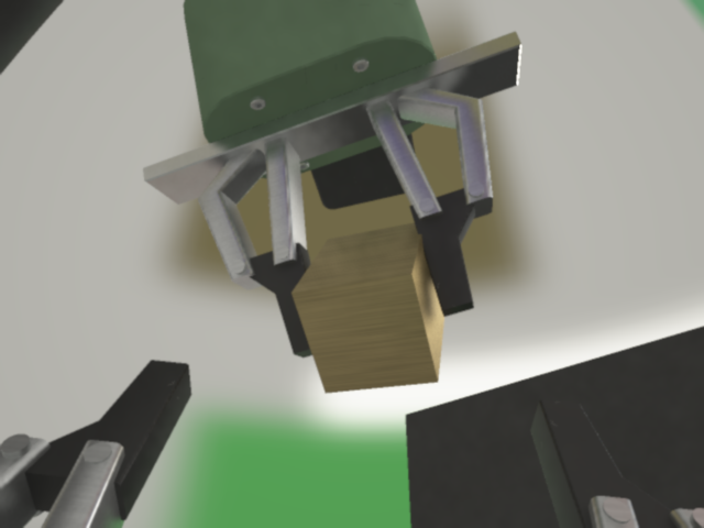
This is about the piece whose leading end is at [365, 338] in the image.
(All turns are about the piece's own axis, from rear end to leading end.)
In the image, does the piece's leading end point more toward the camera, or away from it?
Toward
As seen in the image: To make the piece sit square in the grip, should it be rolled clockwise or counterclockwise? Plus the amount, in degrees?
Counterclockwise, 5 degrees
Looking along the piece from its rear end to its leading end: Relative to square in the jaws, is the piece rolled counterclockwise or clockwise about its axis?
Counterclockwise
